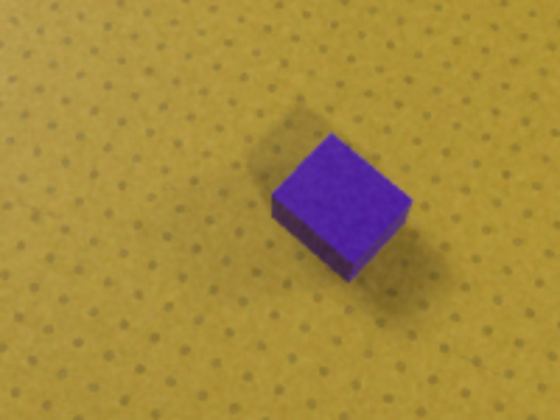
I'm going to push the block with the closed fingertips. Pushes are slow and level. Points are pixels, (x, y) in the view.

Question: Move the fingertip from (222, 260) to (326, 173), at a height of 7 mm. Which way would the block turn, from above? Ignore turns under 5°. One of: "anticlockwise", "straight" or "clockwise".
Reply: clockwise
